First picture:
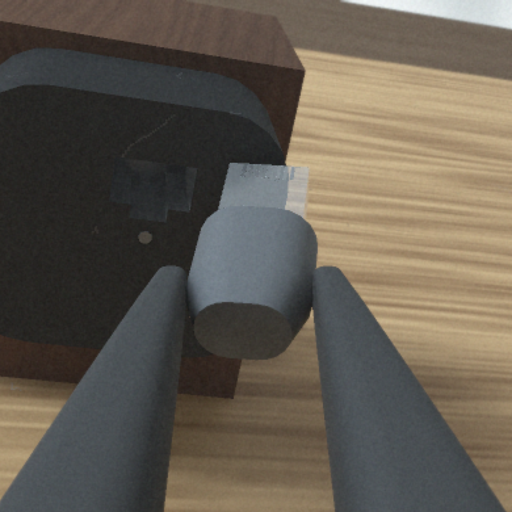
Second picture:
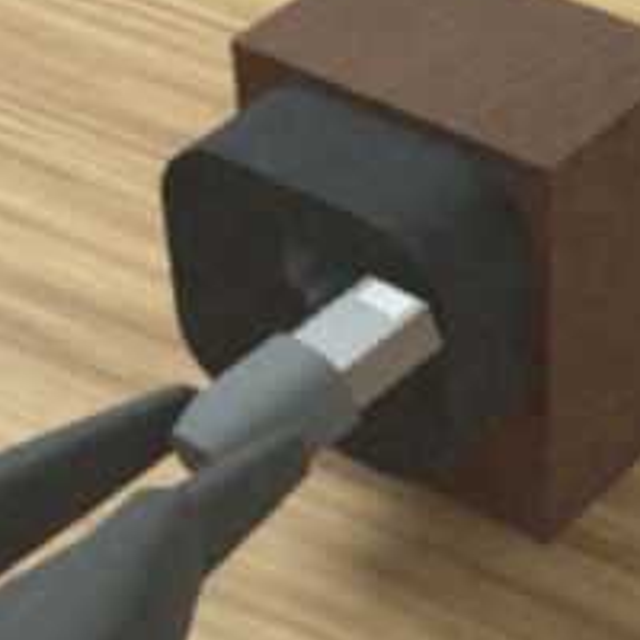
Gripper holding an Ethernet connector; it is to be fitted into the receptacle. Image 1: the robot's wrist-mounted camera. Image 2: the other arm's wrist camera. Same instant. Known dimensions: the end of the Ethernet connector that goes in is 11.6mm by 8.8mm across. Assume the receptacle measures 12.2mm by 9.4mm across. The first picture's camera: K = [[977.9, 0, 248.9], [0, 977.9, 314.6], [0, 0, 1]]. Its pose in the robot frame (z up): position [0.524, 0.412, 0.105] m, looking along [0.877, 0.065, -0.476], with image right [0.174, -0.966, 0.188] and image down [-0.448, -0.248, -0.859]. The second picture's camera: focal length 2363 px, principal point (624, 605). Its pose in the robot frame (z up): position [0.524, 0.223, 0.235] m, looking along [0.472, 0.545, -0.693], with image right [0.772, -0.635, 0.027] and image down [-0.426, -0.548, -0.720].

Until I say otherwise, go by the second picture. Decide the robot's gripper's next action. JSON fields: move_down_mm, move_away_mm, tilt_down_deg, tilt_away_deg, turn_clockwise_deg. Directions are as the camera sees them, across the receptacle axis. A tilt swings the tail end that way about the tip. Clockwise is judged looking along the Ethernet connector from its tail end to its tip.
{"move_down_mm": -9.9, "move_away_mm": 13.9, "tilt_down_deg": 0, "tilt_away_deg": -15, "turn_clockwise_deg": 11}

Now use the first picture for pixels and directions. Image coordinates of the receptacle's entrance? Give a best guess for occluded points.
(153, 184)

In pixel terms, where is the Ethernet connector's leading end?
(269, 183)

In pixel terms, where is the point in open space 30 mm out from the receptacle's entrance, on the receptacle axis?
(158, 279)

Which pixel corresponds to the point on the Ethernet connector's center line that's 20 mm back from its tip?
(255, 262)

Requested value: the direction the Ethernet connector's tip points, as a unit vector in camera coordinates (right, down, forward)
[0.11, -0.63, 0.77]

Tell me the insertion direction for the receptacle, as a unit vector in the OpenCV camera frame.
[-0.11, -0.50, 0.86]

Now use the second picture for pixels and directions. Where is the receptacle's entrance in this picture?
(320, 277)

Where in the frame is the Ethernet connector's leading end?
(406, 309)

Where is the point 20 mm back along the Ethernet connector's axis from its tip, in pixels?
(288, 400)

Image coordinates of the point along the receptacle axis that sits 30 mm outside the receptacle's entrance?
(165, 394)

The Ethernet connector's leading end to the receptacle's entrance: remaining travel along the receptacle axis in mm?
2.7 mm

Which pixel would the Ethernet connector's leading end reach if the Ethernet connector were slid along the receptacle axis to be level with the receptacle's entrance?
(420, 299)

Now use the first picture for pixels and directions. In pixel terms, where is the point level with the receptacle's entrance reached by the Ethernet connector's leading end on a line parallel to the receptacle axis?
(267, 176)
